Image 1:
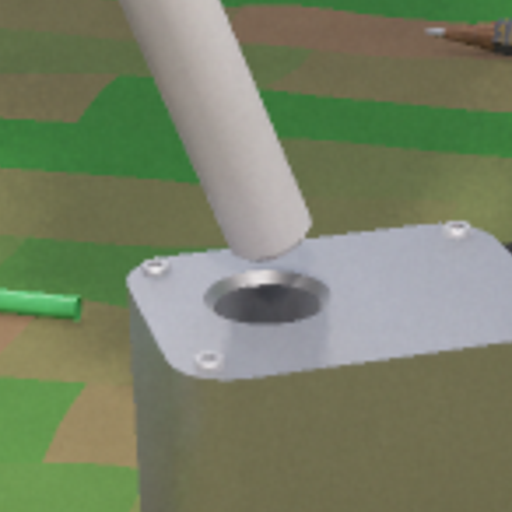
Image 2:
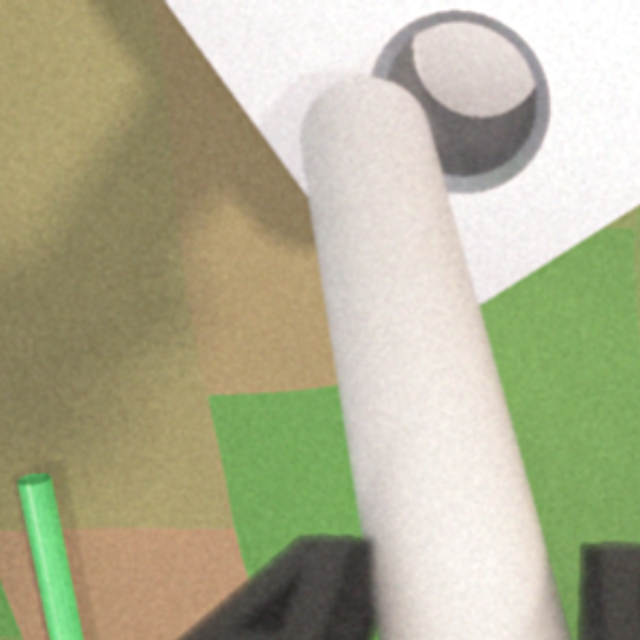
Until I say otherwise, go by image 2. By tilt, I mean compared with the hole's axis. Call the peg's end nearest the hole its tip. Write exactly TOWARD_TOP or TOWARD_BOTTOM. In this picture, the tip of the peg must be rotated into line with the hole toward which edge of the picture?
TOWARD_BOTTOM
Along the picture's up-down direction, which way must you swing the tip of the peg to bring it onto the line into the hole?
Downward
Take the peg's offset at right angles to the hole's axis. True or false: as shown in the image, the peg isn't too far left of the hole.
False
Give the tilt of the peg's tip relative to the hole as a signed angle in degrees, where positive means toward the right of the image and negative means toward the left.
-11°
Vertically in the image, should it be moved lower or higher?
Higher
